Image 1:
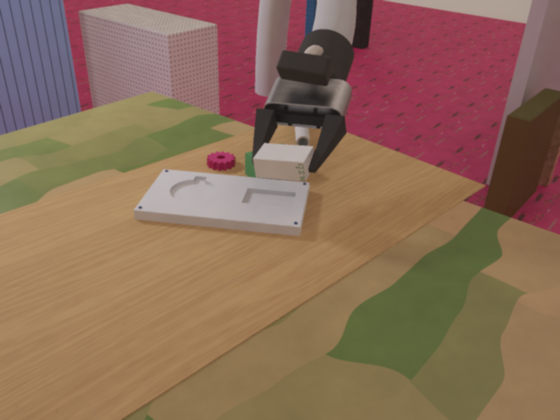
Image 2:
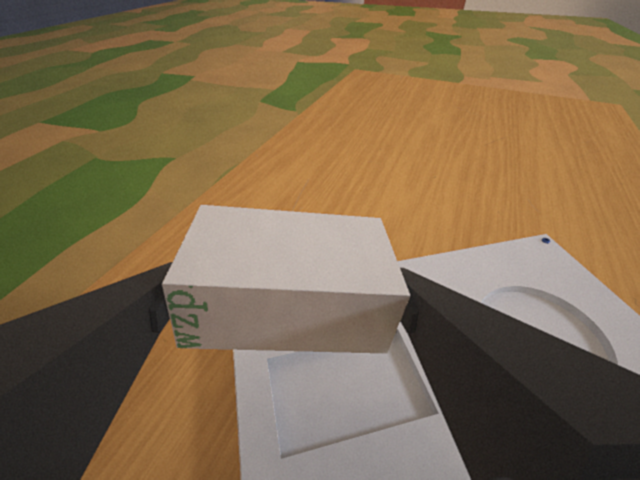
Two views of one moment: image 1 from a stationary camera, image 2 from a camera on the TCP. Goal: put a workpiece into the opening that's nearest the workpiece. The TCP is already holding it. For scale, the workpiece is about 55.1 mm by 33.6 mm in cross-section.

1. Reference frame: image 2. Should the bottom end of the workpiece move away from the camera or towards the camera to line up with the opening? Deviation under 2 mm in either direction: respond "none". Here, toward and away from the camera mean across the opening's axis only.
towards
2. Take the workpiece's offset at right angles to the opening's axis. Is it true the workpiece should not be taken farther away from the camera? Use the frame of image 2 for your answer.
Yes
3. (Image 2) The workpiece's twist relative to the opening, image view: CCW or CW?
CW
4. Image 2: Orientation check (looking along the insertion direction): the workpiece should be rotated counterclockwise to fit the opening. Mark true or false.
True
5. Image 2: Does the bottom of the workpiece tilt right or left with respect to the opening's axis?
left
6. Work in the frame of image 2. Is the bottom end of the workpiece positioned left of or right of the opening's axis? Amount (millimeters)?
21 mm left
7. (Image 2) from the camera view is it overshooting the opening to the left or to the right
to the left
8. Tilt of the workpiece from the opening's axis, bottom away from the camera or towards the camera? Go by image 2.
towards
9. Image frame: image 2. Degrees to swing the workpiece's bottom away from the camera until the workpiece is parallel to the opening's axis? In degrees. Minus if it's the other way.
7
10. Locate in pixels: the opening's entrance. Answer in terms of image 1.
[269, 197]
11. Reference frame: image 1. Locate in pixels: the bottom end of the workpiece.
[285, 171]
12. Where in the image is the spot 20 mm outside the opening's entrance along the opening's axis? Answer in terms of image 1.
[269, 181]
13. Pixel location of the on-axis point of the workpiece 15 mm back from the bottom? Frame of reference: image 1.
[284, 158]
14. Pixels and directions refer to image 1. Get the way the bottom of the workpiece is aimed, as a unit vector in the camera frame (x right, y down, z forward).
[0.11, 0.81, 0.57]
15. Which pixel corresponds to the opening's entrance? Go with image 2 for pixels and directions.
[347, 384]
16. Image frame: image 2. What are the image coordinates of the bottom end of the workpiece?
[287, 303]
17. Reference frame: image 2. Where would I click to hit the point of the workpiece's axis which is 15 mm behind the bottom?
[290, 266]
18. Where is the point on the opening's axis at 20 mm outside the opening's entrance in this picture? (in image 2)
[352, 358]
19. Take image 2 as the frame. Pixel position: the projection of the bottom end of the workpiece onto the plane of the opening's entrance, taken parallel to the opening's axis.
[293, 365]
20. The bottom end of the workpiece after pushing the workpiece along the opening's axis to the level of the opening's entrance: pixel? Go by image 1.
[284, 204]
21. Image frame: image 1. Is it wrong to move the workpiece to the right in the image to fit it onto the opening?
Yes
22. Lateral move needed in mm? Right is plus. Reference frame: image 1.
-17 mm
